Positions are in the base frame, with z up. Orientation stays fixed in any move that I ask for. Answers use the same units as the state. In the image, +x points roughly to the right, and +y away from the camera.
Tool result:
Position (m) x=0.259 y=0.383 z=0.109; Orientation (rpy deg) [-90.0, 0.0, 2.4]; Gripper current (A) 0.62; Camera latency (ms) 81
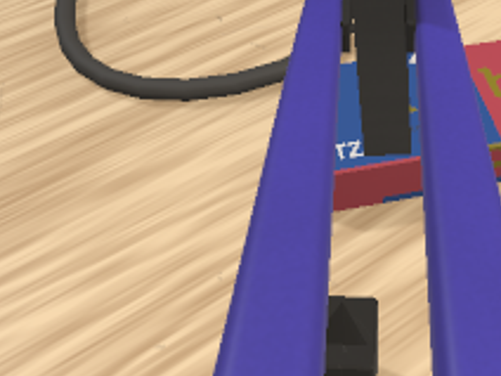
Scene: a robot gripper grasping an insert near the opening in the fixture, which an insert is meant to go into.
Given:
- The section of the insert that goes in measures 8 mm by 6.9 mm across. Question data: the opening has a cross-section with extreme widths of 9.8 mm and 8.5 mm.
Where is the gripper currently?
x=0.259 y=0.383 z=0.109
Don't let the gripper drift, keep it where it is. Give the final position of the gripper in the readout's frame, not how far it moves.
x=0.259 y=0.383 z=0.109
